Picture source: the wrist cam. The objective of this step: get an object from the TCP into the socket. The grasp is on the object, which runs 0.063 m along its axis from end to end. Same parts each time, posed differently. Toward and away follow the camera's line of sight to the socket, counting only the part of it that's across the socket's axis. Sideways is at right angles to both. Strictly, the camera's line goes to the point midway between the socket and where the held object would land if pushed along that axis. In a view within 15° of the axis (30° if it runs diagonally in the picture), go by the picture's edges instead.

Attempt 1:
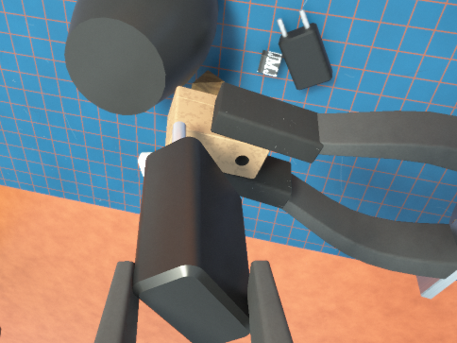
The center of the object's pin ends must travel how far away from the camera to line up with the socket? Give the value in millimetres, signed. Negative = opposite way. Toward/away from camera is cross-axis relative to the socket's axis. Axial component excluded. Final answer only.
10
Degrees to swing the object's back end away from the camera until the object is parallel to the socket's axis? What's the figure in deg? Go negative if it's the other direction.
4
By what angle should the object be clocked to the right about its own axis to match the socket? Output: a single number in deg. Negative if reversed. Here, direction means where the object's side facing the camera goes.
-43
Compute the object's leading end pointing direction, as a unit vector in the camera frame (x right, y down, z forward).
[-0.01, -0.71, 0.70]

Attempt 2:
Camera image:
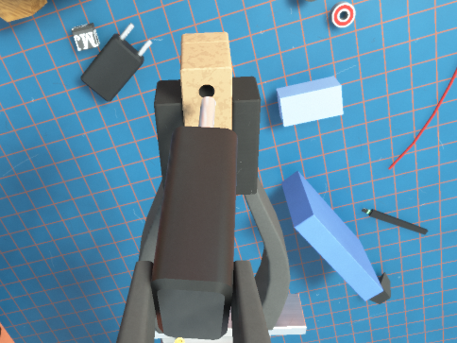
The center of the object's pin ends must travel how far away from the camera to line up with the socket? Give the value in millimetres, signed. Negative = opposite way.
2
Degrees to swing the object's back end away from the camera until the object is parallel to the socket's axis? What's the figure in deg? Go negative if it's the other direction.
-9
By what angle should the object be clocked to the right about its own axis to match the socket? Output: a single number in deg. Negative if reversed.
-3
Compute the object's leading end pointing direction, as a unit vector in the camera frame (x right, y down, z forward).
[0.08, -0.82, 0.57]

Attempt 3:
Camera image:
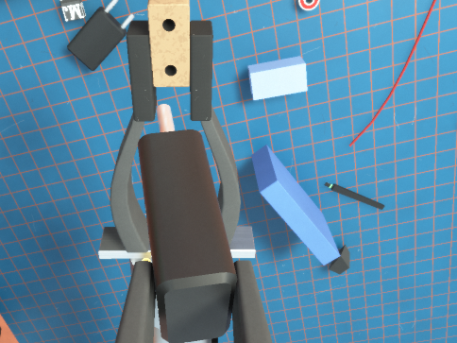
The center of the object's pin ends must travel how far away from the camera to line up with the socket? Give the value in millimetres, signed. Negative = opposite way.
0
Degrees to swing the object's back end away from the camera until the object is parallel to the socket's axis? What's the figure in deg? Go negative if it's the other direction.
-6
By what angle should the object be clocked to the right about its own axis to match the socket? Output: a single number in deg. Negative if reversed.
0
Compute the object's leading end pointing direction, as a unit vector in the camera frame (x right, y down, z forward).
[-0.16, -0.78, 0.60]

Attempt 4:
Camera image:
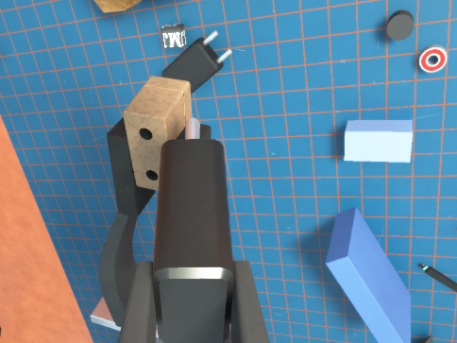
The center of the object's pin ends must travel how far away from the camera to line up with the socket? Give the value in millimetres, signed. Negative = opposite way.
18
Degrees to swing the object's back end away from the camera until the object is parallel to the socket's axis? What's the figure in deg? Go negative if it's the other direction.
11
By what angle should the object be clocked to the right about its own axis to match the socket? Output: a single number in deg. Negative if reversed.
-3
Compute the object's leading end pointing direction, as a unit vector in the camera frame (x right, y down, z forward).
[-0.01, -0.71, 0.70]

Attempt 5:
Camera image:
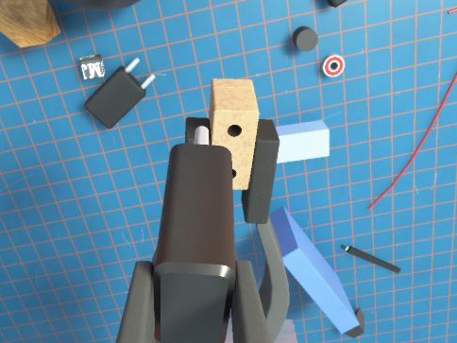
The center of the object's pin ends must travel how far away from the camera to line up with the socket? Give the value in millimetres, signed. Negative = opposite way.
10
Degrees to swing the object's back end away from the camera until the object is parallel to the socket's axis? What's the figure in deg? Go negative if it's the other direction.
0
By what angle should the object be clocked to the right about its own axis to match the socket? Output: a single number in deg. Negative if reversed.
-1
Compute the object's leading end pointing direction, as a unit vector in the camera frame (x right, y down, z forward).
[0.04, -0.67, 0.74]

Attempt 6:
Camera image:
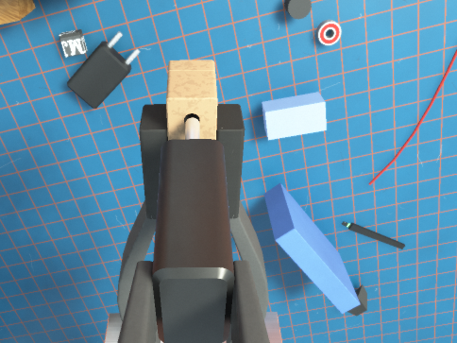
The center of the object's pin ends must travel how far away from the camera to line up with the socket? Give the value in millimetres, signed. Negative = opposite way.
0
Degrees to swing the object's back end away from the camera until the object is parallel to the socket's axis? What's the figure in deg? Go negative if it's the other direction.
0
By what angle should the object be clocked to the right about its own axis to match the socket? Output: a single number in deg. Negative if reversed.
0
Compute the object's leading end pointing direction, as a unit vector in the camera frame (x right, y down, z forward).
[-0.01, -0.71, 0.70]

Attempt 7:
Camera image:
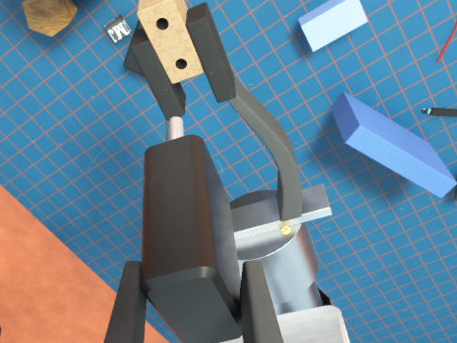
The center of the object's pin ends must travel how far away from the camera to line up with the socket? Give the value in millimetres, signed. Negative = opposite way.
-1
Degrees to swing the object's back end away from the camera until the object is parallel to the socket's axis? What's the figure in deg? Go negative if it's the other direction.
1
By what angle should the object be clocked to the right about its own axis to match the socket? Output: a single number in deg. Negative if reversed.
-3
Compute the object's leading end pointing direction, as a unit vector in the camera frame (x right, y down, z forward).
[-0.06, -0.73, 0.68]

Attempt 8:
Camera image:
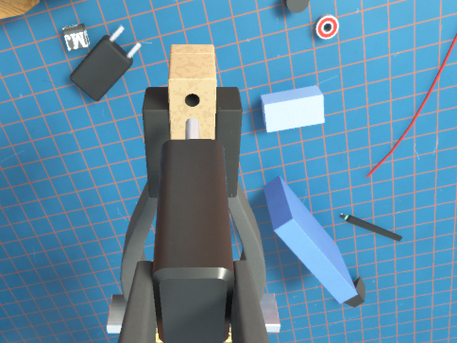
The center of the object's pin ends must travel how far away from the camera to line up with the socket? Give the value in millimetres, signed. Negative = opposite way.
0
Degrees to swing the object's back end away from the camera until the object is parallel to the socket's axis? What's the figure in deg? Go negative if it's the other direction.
0
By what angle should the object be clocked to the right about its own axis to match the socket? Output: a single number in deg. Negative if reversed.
0
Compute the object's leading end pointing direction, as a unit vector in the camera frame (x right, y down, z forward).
[-0.01, -0.71, 0.70]
